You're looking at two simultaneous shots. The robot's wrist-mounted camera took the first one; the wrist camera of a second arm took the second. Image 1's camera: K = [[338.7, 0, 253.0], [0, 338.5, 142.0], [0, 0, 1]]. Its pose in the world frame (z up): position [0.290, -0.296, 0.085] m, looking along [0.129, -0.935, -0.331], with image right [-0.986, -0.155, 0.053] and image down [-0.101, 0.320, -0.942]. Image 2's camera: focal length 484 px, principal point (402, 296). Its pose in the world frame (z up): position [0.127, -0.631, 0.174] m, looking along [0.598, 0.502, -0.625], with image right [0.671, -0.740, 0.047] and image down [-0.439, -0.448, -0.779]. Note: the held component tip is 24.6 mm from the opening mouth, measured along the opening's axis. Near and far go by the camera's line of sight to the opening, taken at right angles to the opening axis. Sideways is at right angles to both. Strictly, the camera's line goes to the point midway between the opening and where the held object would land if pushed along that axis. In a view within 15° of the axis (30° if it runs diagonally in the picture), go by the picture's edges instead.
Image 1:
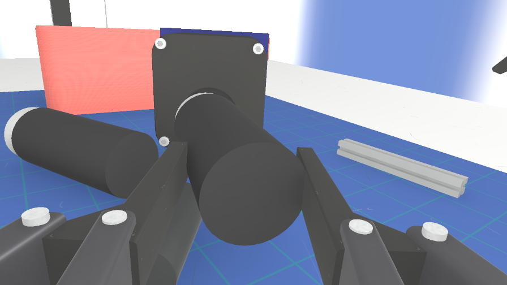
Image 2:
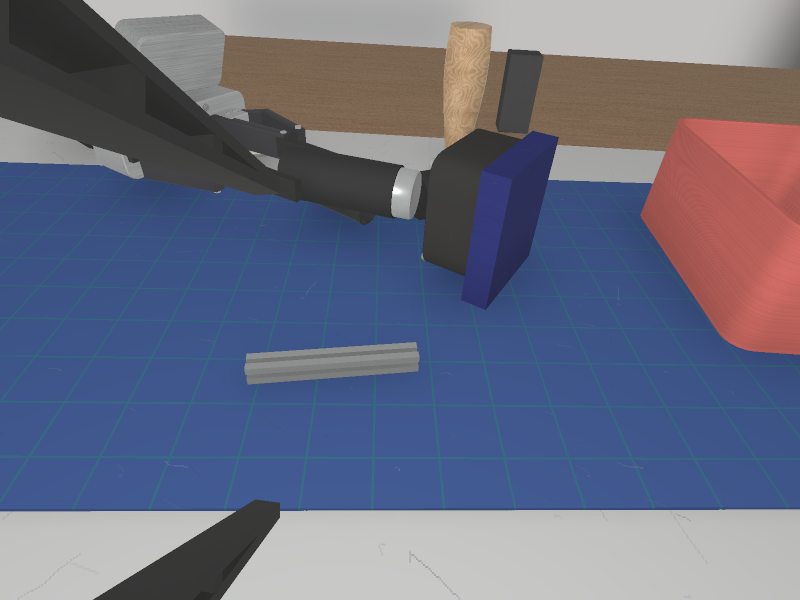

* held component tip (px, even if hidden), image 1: (204, 121)
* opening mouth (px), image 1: (209, 115)
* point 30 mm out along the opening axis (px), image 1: (203, 131)
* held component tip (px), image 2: (415, 195)
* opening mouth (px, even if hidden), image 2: (450, 212)
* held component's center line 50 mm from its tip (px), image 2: (339, 181)
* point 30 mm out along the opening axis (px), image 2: (408, 198)
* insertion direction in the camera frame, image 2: [0.84, 0.37, -0.39]
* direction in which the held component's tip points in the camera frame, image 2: [0.96, 0.22, -0.17]
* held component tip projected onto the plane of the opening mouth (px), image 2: (450, 207)
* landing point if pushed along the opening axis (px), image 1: (209, 109)
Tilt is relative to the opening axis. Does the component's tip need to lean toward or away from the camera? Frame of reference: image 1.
It needs to lean toward the camera.
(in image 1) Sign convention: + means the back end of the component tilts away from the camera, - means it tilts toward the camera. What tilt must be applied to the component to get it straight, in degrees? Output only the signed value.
+7.5
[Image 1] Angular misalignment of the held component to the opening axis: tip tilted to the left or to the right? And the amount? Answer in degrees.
left, 15.2 degrees
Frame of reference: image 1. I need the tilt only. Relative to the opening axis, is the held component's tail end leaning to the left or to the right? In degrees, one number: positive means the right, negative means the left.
+15.2
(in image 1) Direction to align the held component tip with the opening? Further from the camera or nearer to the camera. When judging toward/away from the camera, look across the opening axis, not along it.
further
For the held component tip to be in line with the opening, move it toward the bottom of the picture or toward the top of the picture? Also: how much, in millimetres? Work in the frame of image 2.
down, 3.1 mm
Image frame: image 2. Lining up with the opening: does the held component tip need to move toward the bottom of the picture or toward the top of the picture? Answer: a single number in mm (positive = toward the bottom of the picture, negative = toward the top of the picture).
+3.1
